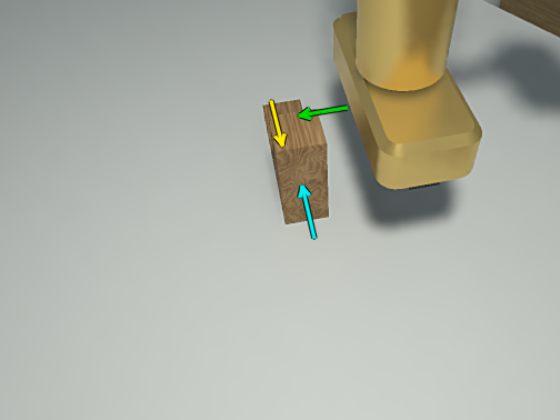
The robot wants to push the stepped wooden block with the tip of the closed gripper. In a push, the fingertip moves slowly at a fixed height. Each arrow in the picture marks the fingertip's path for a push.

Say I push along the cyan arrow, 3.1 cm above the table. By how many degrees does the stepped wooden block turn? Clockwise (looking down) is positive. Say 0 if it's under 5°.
0
